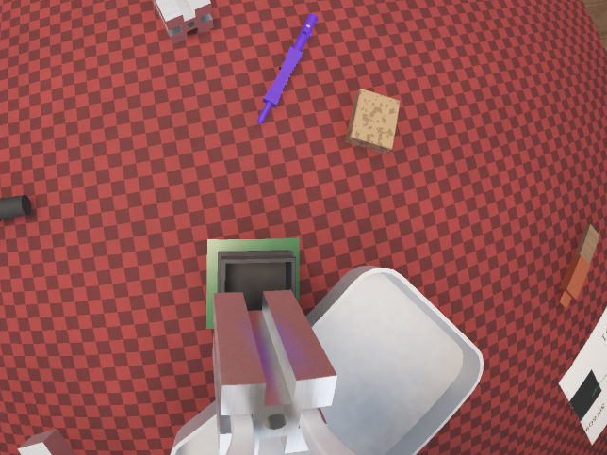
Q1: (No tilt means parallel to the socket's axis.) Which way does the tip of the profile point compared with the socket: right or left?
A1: Left
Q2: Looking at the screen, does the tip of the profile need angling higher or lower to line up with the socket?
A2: Lower
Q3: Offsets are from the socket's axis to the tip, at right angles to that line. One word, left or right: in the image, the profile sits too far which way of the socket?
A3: left
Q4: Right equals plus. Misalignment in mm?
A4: -4.7 mm
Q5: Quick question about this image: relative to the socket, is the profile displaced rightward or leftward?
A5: It's displaced leftward.
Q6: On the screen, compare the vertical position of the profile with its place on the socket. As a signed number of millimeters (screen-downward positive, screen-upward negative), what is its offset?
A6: +8.0 mm
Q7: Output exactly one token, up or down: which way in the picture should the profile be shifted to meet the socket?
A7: up
